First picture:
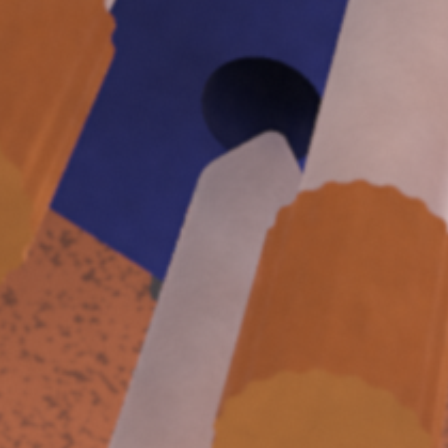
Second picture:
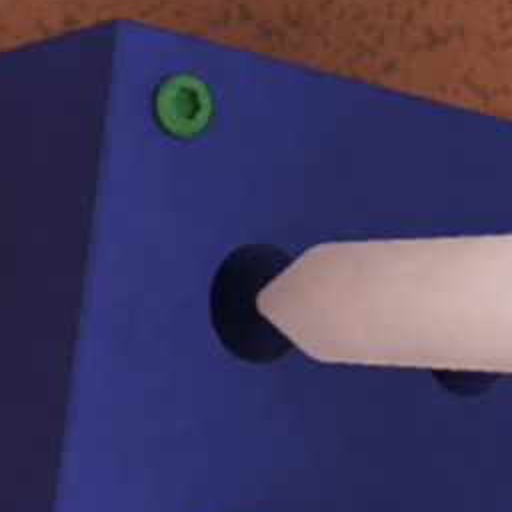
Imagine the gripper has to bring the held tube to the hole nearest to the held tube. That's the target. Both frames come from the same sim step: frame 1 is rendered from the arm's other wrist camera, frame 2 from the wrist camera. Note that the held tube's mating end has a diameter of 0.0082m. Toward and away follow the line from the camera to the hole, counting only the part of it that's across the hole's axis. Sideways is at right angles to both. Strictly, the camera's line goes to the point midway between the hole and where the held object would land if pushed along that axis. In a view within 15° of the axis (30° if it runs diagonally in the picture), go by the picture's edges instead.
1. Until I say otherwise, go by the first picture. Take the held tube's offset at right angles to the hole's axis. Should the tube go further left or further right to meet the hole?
left
